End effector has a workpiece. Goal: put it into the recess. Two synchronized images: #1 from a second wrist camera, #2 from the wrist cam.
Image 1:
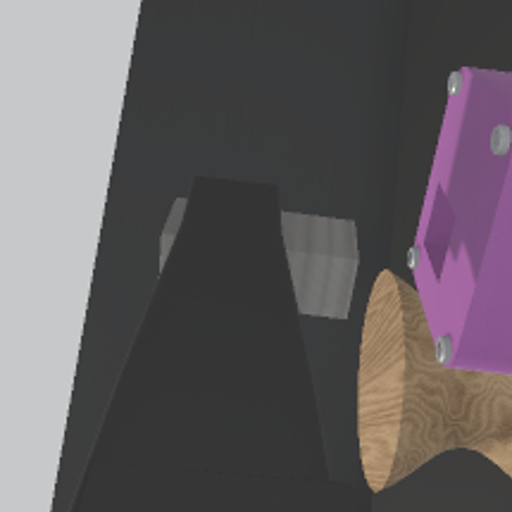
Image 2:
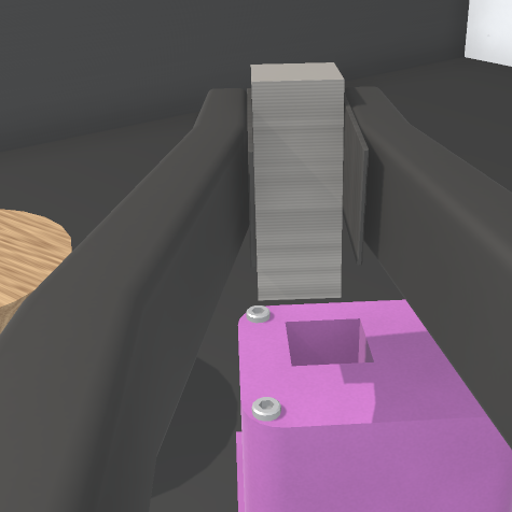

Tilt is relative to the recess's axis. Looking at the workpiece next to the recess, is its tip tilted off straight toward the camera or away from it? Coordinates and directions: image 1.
Its tip is tilted off toward the camera.

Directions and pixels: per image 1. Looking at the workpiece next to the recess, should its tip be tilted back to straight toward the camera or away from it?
Its tip should be tilted back away from the camera.

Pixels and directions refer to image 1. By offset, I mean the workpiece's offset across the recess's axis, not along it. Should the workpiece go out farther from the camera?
Yes

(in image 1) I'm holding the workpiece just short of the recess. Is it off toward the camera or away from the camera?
It's off toward the camera.

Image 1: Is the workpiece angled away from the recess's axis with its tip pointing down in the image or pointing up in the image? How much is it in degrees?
down, 1 degree

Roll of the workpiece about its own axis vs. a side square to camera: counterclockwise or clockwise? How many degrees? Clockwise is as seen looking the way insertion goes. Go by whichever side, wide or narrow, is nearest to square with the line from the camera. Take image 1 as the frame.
clockwise, 34 degrees
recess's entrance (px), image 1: (438, 231)
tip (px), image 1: (350, 268)
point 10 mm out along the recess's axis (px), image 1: (401, 226)
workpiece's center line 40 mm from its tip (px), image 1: (196, 248)
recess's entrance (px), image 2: (327, 341)
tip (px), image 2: (297, 280)
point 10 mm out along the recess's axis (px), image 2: (328, 306)
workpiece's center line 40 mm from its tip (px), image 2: (295, 107)
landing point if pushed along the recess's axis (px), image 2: (296, 364)
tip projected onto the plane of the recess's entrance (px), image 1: (439, 279)
